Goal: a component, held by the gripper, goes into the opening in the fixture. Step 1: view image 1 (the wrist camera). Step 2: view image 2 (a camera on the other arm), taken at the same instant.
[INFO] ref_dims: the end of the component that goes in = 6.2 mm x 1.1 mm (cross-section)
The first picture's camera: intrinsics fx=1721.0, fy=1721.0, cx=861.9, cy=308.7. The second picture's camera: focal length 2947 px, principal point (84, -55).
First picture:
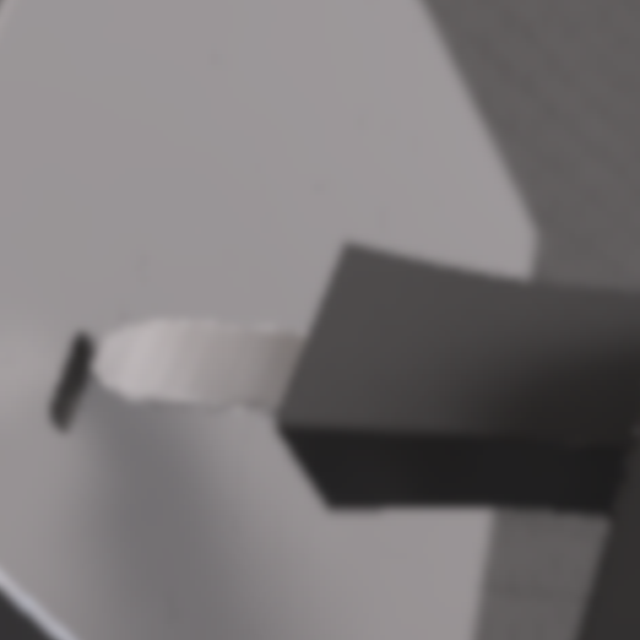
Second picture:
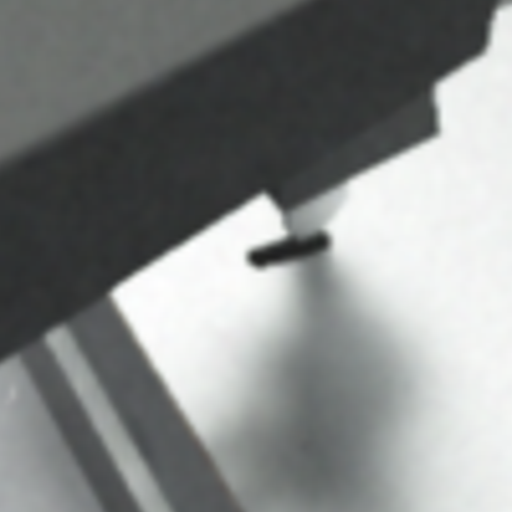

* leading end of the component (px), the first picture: (100, 354)
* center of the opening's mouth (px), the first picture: (73, 381)
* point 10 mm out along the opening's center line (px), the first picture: (217, 362)
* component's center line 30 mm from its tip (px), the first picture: (543, 397)
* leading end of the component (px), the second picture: (313, 230)
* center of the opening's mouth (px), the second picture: (288, 248)
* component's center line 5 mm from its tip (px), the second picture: (315, 197)
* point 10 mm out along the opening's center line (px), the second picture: (302, 161)
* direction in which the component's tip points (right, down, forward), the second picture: [0.03, 0.58, 0.81]
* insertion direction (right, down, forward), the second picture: [-0.06, 0.73, 0.68]
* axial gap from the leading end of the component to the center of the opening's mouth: 1.3 mm
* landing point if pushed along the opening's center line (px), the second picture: (311, 241)
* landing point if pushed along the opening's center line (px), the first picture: (82, 357)
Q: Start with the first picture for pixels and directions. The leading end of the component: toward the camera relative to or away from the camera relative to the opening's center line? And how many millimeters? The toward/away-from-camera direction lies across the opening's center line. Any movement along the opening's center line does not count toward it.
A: away, 1.4 mm
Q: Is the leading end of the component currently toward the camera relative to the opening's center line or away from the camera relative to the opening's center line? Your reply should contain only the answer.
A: away
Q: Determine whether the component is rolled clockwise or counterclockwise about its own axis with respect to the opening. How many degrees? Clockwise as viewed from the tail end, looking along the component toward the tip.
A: counterclockwise, 4.2°
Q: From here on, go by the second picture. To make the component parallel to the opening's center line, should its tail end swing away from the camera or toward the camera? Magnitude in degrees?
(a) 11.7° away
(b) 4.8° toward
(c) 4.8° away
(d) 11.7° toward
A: a
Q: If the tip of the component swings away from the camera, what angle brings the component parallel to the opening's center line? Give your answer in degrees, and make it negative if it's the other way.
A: -11.7
